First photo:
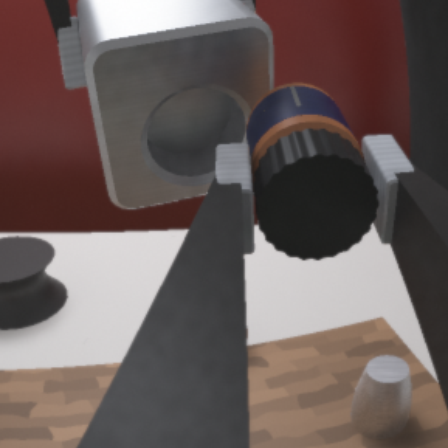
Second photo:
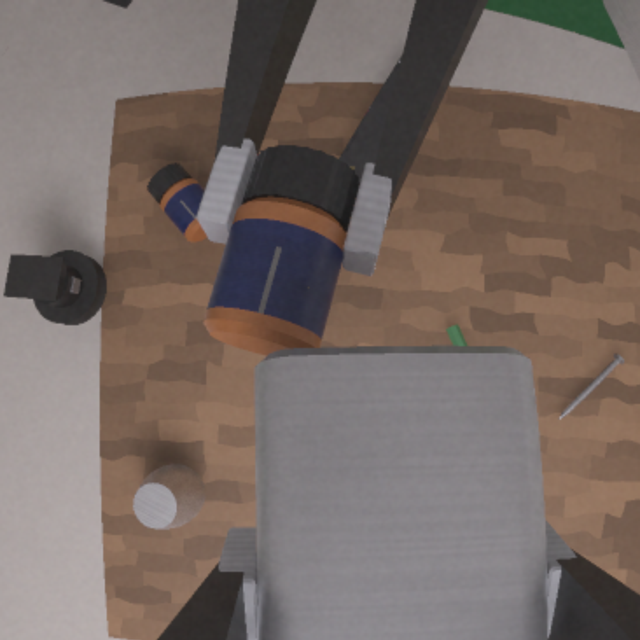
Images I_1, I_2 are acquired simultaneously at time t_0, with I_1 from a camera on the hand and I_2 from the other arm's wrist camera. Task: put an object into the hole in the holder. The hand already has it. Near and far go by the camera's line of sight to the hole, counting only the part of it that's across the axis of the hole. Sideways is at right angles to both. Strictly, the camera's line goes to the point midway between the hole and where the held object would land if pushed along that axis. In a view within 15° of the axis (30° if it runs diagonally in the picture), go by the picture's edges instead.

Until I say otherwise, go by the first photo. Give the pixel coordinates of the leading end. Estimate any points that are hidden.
(294, 126)
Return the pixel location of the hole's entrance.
(199, 137)
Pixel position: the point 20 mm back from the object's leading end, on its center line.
(304, 160)
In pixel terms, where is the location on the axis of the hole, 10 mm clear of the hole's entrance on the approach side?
(209, 157)
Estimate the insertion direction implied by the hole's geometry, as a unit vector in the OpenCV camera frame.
[-0.24, -0.43, 0.87]
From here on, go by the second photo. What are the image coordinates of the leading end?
(258, 346)
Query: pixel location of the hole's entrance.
(370, 392)
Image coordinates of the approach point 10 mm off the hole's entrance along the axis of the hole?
(368, 347)
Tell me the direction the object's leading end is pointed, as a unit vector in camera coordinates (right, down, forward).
[-0.26, 0.97, 0.04]
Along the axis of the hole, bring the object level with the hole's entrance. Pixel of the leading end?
(258, 390)
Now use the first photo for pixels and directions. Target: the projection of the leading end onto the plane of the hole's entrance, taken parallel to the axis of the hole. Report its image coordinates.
(280, 109)
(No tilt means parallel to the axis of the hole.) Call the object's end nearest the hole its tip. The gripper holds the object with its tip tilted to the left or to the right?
The tip is tilted to the right.
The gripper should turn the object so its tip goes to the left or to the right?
So the tip goes to the left.
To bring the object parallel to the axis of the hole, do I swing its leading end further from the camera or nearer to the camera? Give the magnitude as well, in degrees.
16 deg nearer
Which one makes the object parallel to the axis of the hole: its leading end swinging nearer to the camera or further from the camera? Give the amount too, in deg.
16 deg nearer
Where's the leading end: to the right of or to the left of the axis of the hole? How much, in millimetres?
22 mm right
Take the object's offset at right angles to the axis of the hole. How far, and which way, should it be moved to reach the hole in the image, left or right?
22 mm left
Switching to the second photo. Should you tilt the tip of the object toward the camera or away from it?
toward
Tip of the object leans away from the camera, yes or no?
Yes
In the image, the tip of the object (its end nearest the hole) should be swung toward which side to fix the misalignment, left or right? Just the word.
right
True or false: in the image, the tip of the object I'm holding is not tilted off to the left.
False
